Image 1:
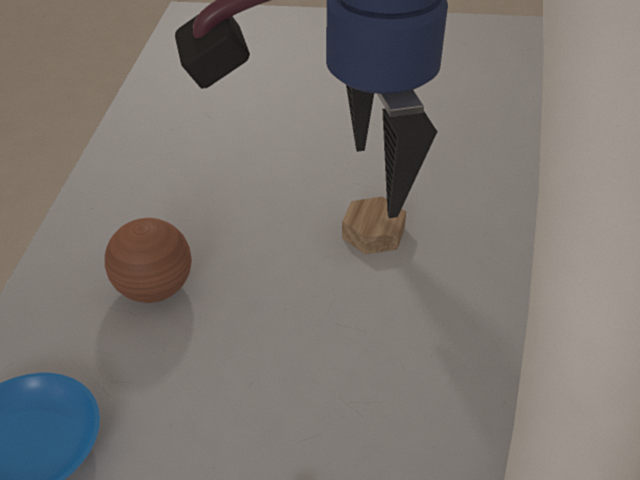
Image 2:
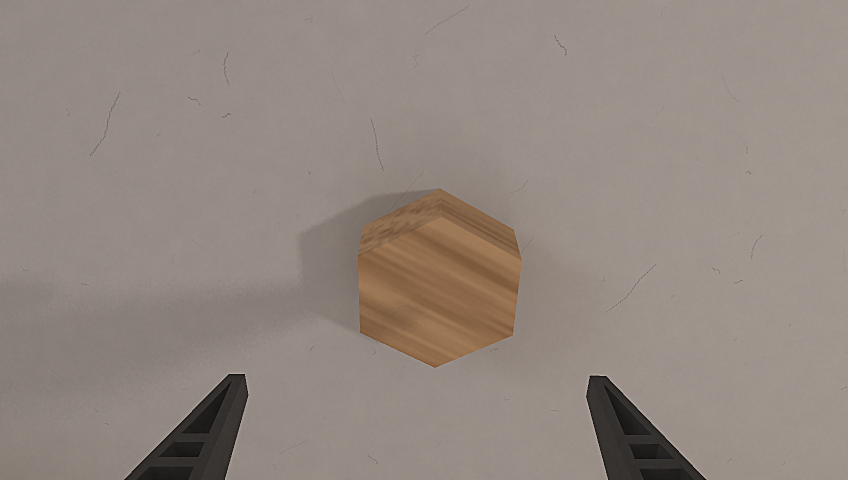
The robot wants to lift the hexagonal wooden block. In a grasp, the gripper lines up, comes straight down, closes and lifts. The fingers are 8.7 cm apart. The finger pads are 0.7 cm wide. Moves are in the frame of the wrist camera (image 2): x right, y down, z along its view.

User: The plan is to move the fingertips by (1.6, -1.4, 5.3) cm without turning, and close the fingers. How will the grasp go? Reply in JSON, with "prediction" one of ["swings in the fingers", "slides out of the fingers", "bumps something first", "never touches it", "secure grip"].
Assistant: {"prediction": "secure grip"}

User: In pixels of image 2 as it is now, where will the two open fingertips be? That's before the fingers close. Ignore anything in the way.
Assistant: (338, 306) and (596, 308)

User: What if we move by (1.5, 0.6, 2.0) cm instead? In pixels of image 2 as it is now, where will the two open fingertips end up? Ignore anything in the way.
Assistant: (318, 388) and (622, 389)
